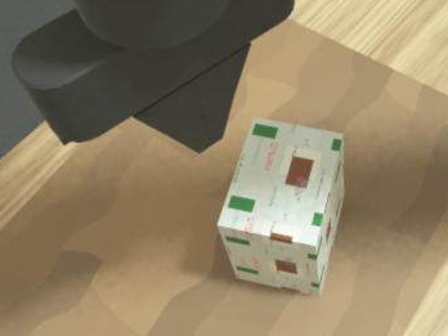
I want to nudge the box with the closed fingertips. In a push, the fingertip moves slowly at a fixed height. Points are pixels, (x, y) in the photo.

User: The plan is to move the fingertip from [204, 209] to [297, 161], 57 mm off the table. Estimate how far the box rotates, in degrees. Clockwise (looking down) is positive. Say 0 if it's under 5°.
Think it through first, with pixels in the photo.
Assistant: In the photo, it goes mostly right.
The center of mass is at [287, 209]. Projected to the push's height, it's at [287, 204].
The push's line passes above the center of mass.
Pushing right, above the center of mass, turns it clockwise.
Answer: 38
